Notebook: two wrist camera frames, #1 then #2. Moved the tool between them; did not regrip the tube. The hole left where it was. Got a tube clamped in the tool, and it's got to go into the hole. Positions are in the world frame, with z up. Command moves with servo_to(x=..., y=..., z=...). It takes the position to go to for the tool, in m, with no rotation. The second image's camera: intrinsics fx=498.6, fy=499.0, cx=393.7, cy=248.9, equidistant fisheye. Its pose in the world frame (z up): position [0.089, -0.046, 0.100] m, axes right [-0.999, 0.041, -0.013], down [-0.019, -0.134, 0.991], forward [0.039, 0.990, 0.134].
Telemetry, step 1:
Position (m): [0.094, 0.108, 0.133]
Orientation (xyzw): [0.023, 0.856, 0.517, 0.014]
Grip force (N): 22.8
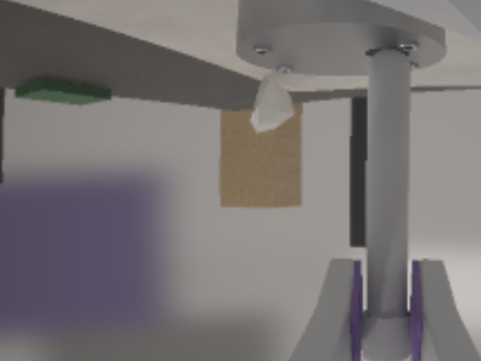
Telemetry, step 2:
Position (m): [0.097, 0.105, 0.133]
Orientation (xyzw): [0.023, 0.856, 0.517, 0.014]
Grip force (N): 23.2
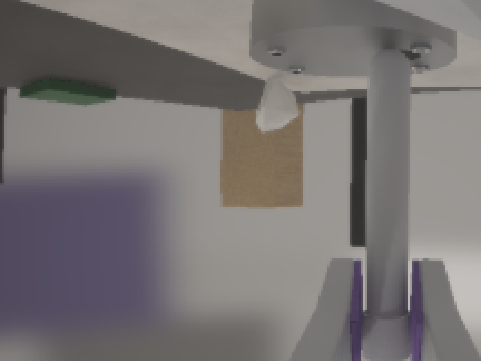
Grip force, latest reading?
23.2 N
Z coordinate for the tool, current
0.133 m
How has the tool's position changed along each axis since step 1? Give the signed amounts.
[0.003, -0.003, 0.000]
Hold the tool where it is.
servo_to(x=0.097, y=0.105, z=0.133)
